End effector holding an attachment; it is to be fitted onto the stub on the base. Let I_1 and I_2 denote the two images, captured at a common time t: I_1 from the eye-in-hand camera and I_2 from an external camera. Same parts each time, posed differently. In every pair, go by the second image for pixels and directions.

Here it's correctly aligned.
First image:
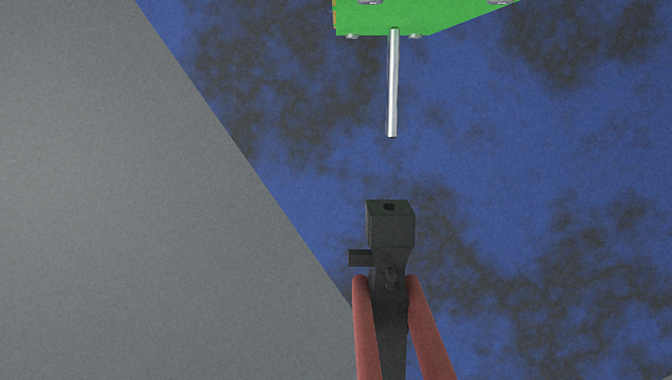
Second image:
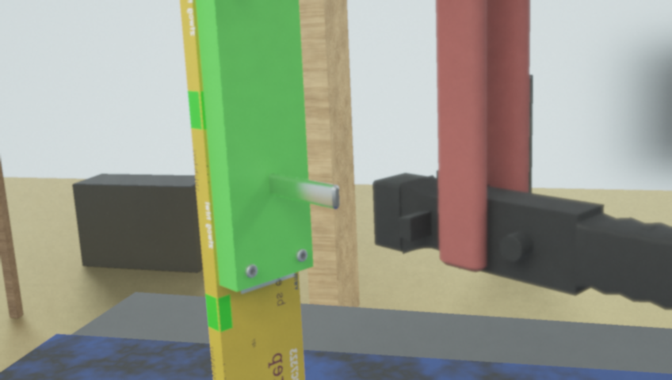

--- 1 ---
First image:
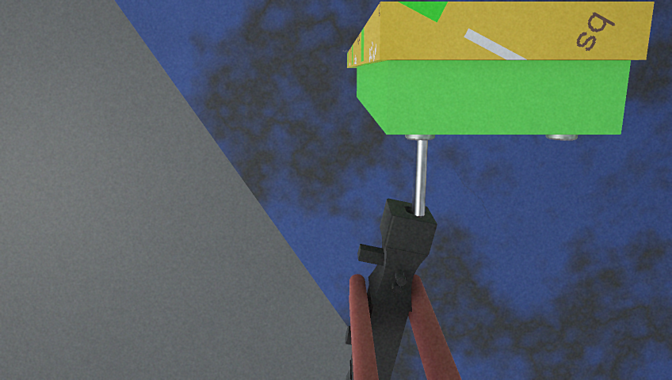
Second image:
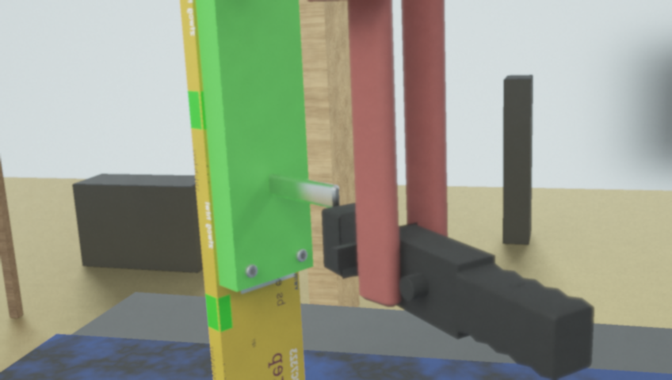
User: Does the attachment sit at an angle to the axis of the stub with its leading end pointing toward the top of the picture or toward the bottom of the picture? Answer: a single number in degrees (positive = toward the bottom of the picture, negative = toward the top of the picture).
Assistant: -6

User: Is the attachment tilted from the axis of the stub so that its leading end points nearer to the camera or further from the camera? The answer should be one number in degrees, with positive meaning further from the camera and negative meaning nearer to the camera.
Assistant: 11

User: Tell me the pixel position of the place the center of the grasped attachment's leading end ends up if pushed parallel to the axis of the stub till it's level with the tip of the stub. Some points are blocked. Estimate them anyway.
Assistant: [338, 233]

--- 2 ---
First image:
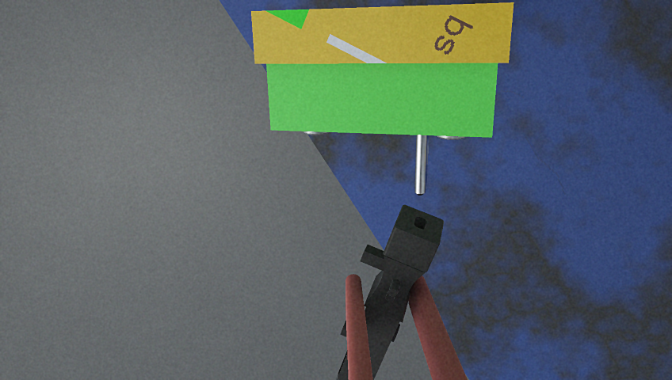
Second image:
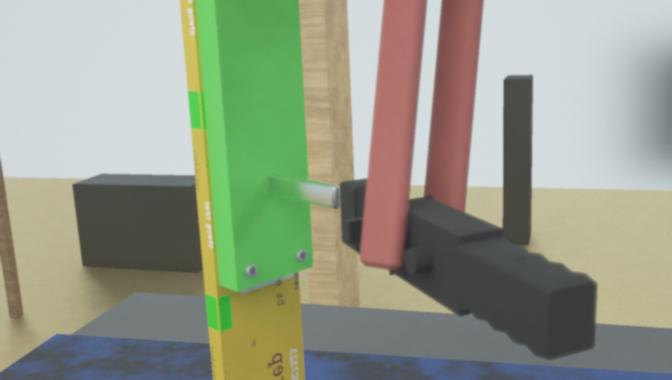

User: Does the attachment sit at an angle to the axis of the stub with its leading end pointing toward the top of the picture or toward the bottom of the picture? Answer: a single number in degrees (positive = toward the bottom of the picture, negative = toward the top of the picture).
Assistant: -7

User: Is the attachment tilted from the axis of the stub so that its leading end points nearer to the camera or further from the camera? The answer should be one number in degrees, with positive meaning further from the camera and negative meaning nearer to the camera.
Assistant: 18

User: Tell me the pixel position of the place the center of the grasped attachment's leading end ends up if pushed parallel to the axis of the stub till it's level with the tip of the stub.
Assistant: [337, 204]

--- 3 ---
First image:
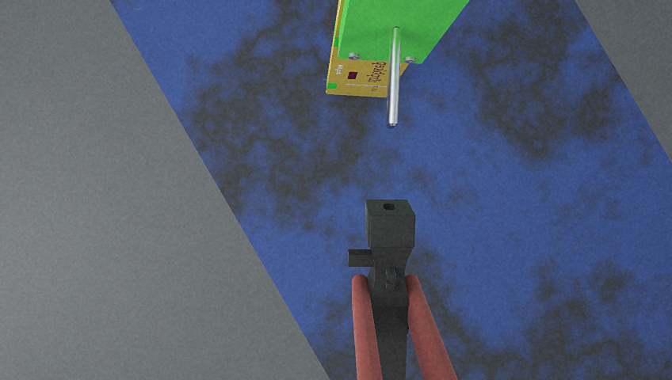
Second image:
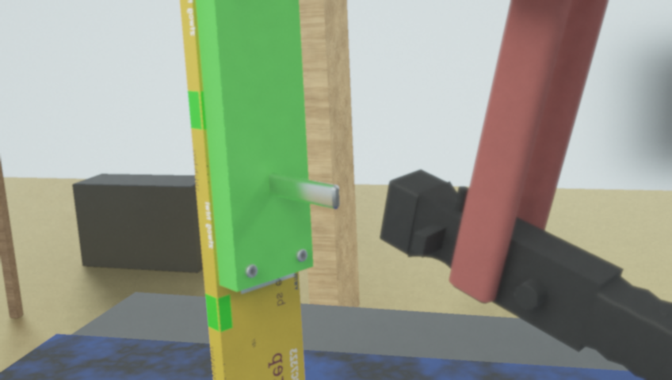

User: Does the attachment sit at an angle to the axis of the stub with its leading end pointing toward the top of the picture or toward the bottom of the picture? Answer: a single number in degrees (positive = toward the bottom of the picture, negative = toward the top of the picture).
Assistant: -14

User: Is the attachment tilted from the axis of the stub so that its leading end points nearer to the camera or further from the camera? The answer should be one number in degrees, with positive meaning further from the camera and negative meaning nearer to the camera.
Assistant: -9

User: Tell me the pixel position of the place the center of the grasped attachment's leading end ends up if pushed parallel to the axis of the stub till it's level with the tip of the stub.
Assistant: [337, 191]
